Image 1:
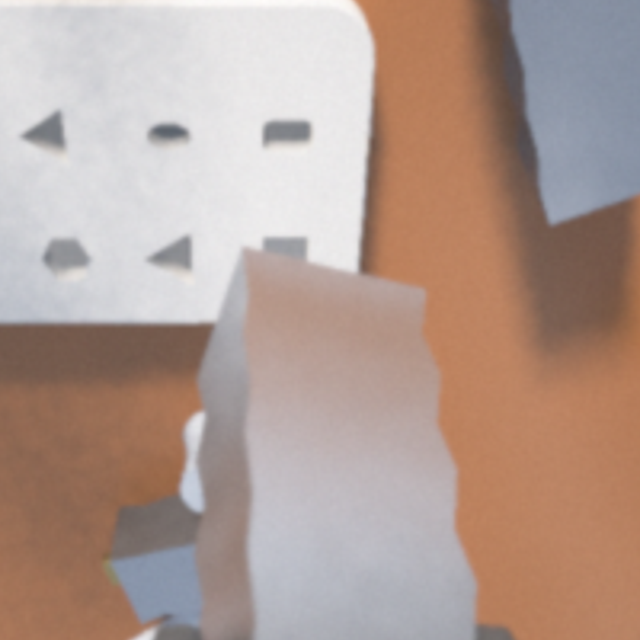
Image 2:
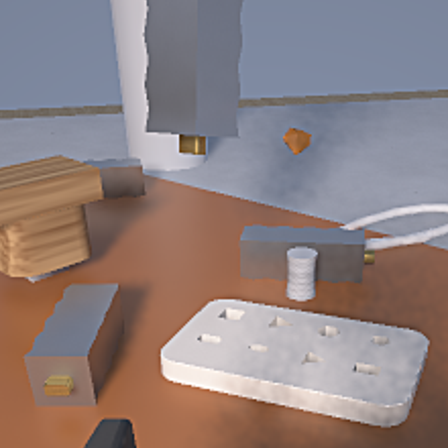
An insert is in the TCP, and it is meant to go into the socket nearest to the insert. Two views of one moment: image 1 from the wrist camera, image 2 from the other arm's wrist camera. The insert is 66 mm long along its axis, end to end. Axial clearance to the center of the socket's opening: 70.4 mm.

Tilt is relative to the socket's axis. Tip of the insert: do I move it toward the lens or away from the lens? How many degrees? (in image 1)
Away from the lens, 12.3°

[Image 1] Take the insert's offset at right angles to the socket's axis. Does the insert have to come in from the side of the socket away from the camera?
No

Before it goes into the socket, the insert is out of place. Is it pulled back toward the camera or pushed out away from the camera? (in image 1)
Pulled back

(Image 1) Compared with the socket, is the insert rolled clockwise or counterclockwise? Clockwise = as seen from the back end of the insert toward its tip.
Clockwise

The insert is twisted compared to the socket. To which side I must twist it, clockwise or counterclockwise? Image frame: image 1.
Counterclockwise
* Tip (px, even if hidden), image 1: [303, 304]
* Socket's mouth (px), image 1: [288, 136]
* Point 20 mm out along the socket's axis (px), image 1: [291, 181]
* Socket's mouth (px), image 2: [209, 338]
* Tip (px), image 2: [192, 153]
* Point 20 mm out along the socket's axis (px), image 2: [206, 291]
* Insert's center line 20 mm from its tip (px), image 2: [193, 84]
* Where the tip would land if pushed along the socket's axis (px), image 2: [204, 345]
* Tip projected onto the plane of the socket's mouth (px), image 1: [287, 105]
